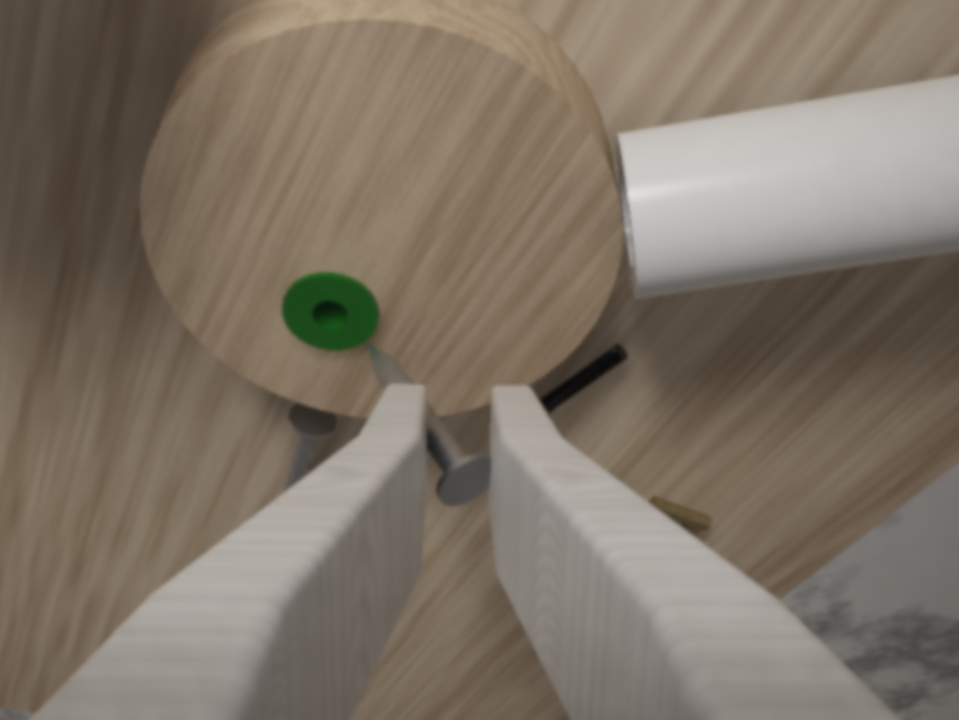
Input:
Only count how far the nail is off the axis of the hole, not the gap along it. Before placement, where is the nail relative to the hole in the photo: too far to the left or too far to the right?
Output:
It's too far to the right.
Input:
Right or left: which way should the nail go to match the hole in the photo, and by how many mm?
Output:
Left, 7 mm
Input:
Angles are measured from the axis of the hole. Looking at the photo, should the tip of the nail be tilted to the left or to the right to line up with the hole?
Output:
To the right.
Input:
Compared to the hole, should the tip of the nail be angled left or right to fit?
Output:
Right.
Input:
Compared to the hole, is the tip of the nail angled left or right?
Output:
Left.
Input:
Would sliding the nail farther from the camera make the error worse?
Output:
Yes
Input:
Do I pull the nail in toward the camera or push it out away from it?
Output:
Pull it in toward the camera, 2 mm.
